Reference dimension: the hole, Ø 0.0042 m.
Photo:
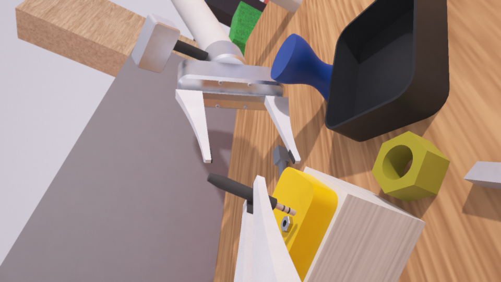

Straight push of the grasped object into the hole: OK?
No. Tilt the grasped object's back end 4 degrees toward the bottom of the picture, pivoting on its tip. Move the grasped object 7 mm toward the bottom of the picture and 12 mm away from the viewer. Then slide it straight in.
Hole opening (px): (284, 223)
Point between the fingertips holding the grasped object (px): (253, 189)
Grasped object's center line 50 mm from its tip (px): (215, 179)
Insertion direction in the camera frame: [0.89, 0.35, 0.30]
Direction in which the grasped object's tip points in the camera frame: [0.87, 0.42, 0.27]
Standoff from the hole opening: 2 mm
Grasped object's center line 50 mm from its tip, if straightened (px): (212, 186)
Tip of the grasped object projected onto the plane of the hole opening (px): (298, 214)
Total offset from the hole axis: 14 mm
